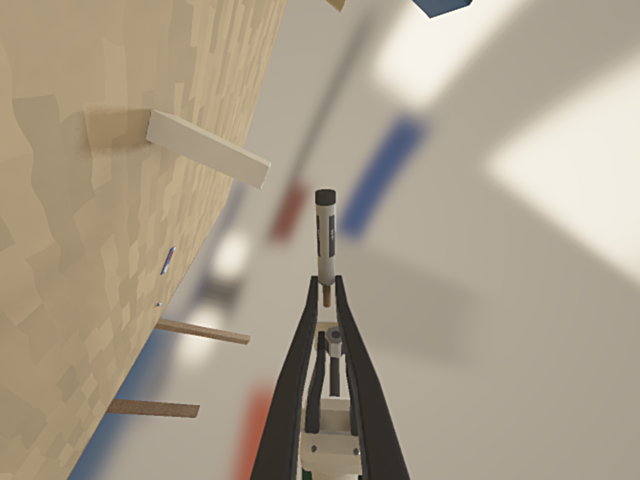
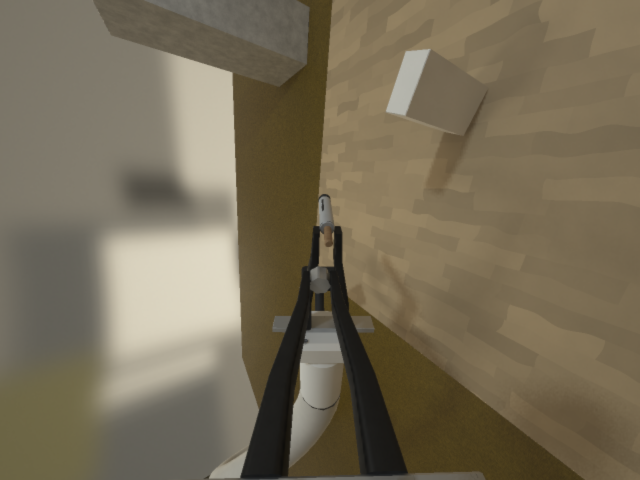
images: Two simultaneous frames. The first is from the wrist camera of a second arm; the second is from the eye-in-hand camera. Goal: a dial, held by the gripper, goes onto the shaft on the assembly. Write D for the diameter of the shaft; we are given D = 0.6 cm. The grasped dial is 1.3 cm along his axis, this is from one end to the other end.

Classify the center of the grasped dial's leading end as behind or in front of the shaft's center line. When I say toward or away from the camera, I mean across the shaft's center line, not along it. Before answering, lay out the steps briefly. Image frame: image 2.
Leading end at (319, 273), shaft at (328, 244)
Gap along the axis ≈ 1.2 mm
Pushed straight on, it lands at (319, 272)
Its miss has a component of 27.9 px away from the viewer
Scale that way ≈ 1.12 px/mm
Offset = 27.9 / 1.12 = 24.9 mm
=> behind
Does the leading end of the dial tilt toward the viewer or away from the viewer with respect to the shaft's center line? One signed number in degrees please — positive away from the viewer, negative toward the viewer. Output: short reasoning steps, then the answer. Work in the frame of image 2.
Leading end at (319, 273)
10 mm back along its center line: (319, 283)
If it were straight, that would be at (319, 283)
The difference has a component of 0.0 px away from the viewer
At about 1.06 px/mm, that's 0.0 / 1.06 = 0.0 mm
Its rear end leans asin(0.0 / 10) = 0° that way
=> 0
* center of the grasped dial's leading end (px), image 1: (335, 334)
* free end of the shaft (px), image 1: (326, 305)
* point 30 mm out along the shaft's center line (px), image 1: (327, 333)
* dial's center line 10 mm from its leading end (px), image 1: (335, 344)
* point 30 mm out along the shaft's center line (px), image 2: (331, 272)
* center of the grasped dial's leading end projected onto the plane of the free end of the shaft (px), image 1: (335, 333)
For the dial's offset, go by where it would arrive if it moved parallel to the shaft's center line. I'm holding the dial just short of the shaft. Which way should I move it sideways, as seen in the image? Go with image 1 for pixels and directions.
Left.
